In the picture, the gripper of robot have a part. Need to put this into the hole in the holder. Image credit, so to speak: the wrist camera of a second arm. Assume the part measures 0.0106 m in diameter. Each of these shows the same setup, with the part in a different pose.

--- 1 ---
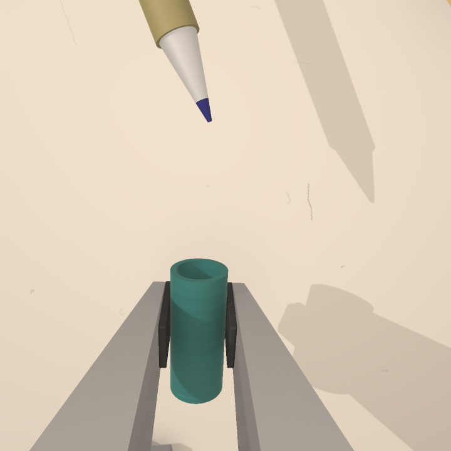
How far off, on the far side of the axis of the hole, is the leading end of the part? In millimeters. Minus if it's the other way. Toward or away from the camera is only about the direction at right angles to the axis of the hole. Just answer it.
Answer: 0.0
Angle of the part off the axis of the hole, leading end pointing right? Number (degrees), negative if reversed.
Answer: 23.0
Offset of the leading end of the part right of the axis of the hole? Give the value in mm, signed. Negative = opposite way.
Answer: 1.6
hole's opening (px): (199, 269)
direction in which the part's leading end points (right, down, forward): [0.36, 0.93, 0.12]

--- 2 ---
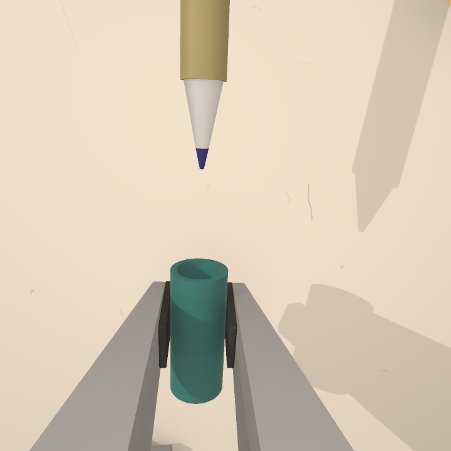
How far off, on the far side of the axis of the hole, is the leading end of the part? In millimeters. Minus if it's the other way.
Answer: -0.1
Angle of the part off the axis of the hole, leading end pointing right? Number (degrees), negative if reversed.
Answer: 0.3
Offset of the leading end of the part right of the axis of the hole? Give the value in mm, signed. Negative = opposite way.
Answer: 0.0
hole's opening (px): (199, 269)
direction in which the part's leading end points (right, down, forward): [-0.04, 0.95, 0.30]

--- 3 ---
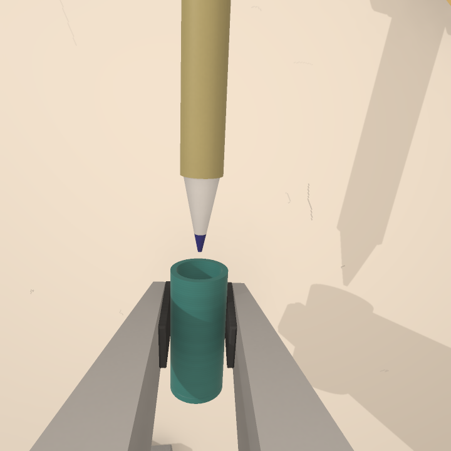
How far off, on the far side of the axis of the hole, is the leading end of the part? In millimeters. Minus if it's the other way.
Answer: 0.0
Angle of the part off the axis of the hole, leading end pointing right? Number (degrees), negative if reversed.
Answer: 0.0
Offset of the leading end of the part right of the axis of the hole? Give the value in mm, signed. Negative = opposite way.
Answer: 0.0
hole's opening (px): (199, 269)
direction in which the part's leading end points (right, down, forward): [-0.04, 0.95, 0.31]

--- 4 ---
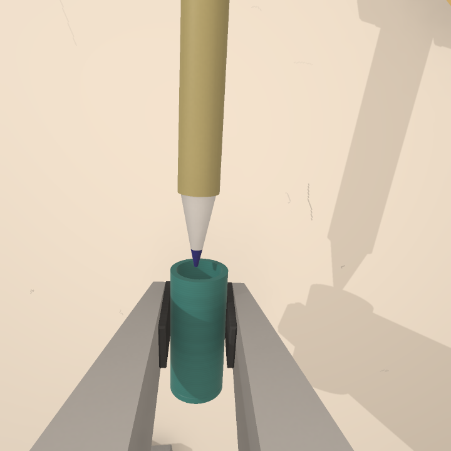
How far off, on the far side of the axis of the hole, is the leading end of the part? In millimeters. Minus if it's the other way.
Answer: 1.2
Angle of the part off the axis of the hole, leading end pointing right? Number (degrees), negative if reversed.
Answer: -0.6
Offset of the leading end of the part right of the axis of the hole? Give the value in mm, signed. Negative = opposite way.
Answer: -0.9
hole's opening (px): (199, 269)
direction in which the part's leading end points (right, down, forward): [-0.05, 0.95, 0.30]

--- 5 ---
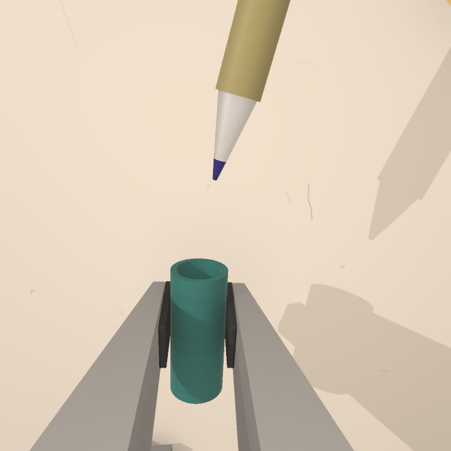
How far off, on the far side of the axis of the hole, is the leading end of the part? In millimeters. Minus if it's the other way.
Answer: -1.0
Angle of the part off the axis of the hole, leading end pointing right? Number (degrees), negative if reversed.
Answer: -13.1
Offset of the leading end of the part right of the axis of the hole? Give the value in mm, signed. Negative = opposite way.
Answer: 3.2
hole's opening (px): (199, 269)
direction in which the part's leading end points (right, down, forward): [-0.27, 0.91, 0.32]

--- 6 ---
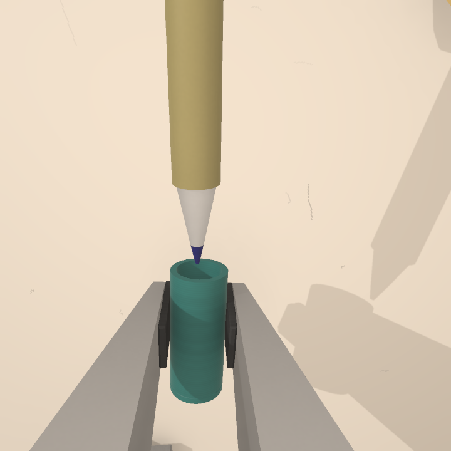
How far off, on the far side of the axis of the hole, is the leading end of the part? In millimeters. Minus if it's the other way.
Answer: -8.2
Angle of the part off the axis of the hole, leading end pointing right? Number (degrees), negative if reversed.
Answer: 1.7
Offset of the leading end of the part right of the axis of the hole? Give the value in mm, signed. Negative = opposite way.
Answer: -0.6
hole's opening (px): (199, 269)
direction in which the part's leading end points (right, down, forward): [-0.02, 0.91, 0.42]

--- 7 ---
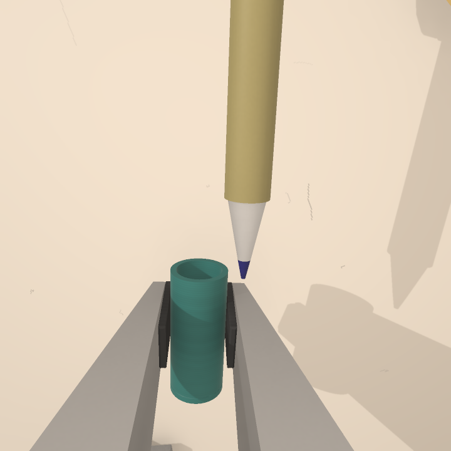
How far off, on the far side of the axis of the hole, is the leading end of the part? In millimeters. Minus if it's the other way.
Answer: -7.3
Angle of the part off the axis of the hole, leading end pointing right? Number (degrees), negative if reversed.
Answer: 0.7
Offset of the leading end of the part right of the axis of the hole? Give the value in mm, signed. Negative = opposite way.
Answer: 11.3
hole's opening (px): (199, 269)
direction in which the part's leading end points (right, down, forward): [-0.03, 0.96, 0.29]

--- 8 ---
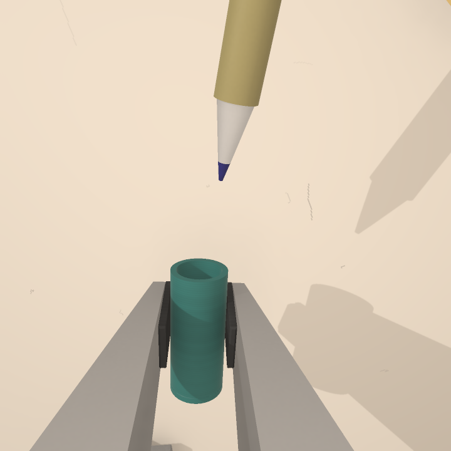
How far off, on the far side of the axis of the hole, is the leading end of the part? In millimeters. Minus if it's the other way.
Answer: 4.0
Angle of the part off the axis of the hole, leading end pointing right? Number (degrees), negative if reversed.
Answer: -7.8
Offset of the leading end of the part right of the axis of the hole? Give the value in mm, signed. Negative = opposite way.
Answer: 4.8
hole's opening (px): (199, 269)
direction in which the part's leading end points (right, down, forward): [-0.18, 0.86, 0.47]
